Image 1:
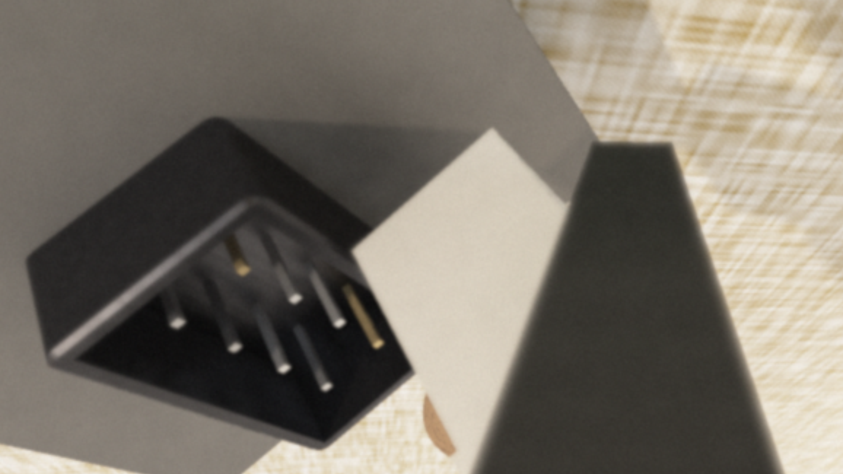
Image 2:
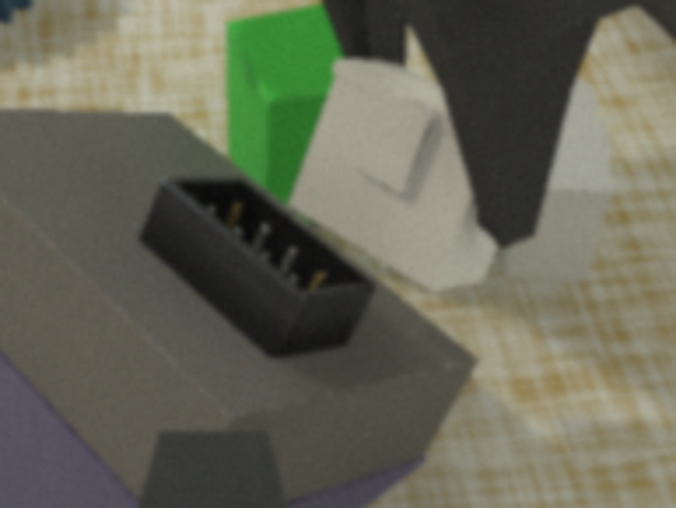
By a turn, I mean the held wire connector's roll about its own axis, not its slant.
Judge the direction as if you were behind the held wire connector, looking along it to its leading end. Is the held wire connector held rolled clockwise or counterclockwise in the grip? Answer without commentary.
Counterclockwise
